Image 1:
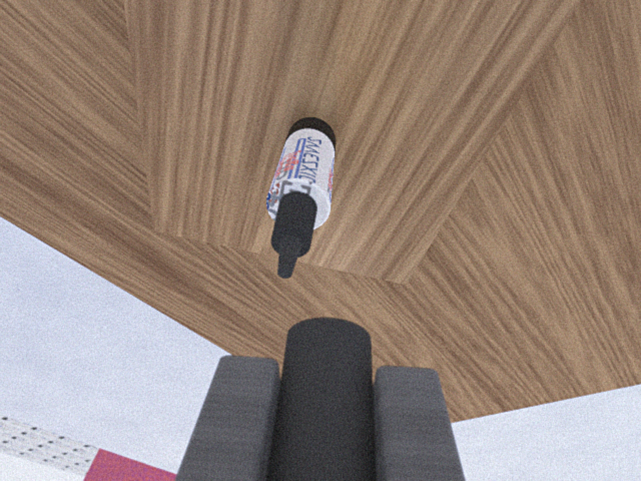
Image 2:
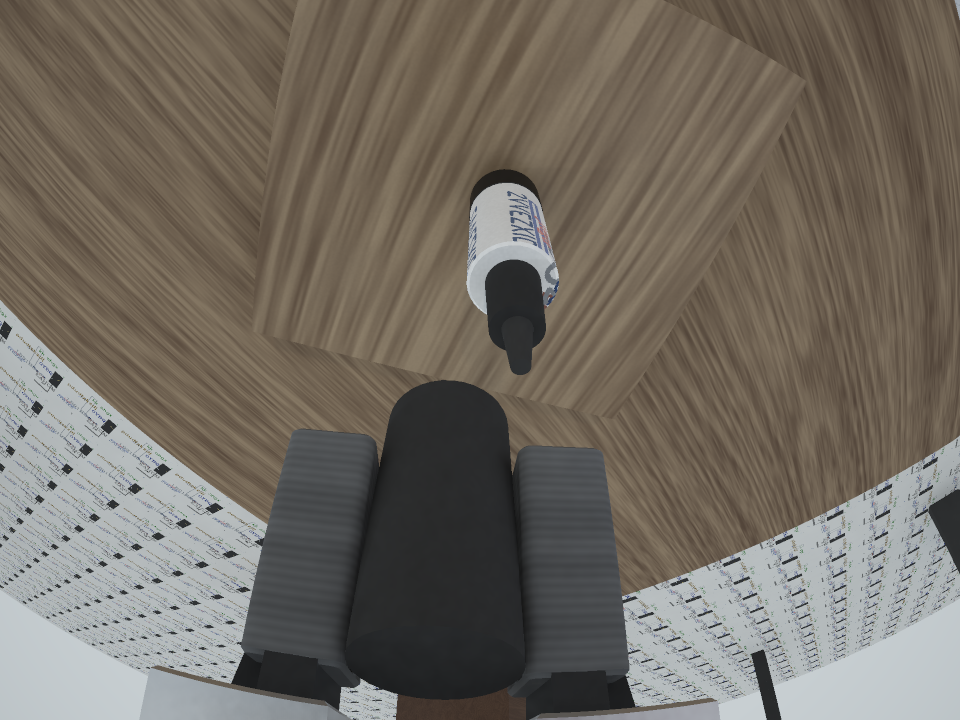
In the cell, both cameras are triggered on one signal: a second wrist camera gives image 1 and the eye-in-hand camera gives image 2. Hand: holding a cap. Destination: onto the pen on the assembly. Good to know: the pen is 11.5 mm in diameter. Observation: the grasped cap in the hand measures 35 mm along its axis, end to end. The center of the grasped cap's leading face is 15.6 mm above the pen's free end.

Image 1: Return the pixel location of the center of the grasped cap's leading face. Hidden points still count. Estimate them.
(328,337)
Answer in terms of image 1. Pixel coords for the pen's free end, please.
(284,273)
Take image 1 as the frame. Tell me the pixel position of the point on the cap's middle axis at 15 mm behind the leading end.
(324,421)
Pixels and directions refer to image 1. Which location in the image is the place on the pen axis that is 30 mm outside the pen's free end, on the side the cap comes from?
(257,406)
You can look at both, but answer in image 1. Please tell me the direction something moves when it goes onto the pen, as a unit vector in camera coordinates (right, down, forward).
[0.07, -0.65, 0.76]
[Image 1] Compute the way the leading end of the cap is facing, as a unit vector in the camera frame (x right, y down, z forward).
[0.07, -0.74, 0.67]
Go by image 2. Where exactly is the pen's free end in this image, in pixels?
(520,367)
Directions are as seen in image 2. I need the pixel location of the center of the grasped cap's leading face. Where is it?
(448,428)
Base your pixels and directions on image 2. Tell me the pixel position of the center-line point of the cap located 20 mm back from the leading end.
(441,542)
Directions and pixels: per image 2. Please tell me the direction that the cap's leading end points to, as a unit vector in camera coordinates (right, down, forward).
[-0.01, -0.52, 0.85]
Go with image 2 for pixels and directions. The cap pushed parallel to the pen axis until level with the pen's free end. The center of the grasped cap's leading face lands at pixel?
(453,358)
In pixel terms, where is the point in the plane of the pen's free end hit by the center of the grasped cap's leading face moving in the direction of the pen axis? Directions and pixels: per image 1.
(332,278)
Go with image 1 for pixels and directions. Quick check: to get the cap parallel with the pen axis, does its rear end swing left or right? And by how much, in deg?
1° left
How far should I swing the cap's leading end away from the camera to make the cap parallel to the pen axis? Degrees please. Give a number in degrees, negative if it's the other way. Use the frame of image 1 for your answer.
7
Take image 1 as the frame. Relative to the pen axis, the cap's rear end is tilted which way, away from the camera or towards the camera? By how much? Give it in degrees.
7° away
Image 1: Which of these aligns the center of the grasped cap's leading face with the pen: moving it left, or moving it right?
left
